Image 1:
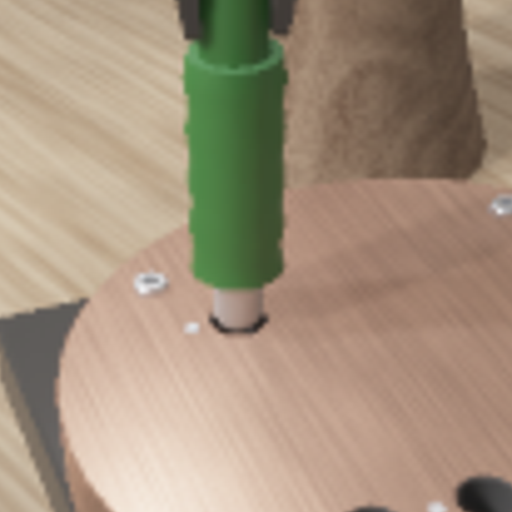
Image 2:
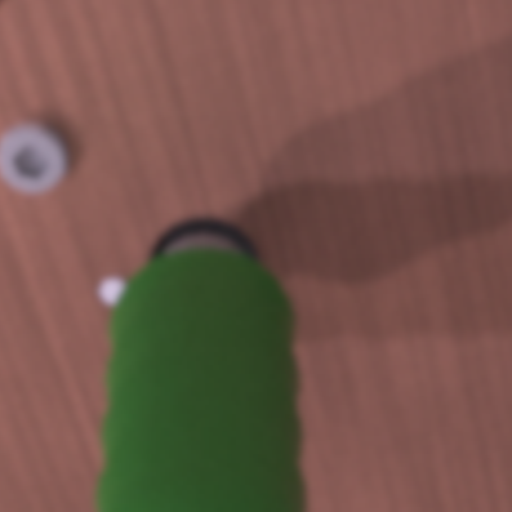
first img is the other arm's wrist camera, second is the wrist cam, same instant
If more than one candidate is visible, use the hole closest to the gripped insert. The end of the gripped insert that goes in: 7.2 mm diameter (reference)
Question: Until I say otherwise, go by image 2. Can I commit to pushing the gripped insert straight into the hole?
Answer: Yes. It's lined up and straight, so slide it straight in.
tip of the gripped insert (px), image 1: (238, 318)
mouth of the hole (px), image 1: (238, 319)
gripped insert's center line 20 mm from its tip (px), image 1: (236, 197)
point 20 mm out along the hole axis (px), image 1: (236, 198)
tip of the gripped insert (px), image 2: (203, 269)
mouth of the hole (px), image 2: (203, 268)
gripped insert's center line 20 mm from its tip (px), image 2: (202, 413)
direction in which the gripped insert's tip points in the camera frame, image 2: [0.01, -0.67, 0.74]
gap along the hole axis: 0.2 mm
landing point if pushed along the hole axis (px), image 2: (203, 268)
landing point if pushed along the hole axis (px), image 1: (238, 319)
